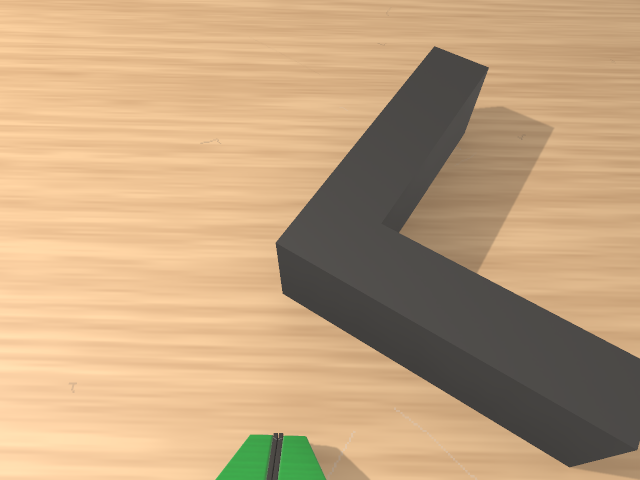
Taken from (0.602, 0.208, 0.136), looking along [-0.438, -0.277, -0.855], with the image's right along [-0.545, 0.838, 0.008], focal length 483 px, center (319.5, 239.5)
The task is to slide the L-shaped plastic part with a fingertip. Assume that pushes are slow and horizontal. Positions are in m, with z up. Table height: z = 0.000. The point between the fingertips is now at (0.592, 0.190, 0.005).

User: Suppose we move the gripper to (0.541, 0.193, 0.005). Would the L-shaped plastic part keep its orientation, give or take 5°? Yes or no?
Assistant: Yes

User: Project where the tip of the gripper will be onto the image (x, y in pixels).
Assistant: (384, 299)

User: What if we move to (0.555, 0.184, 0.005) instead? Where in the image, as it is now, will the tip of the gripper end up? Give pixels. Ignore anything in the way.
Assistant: (335, 318)
